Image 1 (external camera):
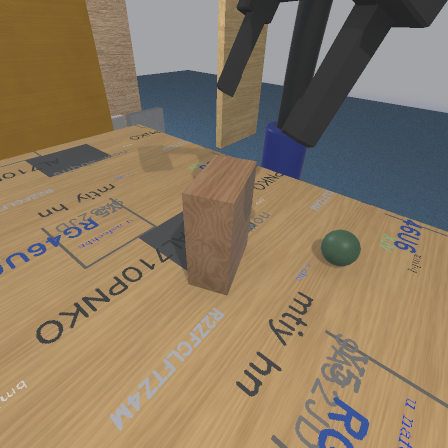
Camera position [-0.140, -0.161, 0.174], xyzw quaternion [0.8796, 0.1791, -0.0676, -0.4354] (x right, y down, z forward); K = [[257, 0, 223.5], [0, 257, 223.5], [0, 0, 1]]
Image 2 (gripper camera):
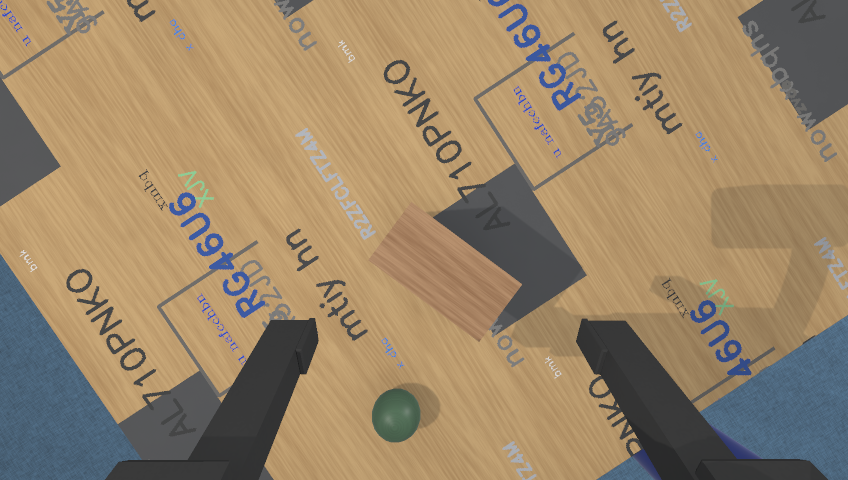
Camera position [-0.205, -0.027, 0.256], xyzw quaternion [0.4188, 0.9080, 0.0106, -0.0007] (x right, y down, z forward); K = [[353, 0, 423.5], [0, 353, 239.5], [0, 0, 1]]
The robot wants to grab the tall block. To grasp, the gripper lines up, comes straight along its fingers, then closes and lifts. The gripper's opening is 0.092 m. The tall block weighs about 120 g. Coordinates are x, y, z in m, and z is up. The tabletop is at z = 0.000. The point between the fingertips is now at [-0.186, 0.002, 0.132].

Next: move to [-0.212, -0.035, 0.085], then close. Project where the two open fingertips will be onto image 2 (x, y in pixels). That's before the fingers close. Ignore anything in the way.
[321, 213] and [511, 214]

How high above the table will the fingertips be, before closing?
0.085 m

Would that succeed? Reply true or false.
false
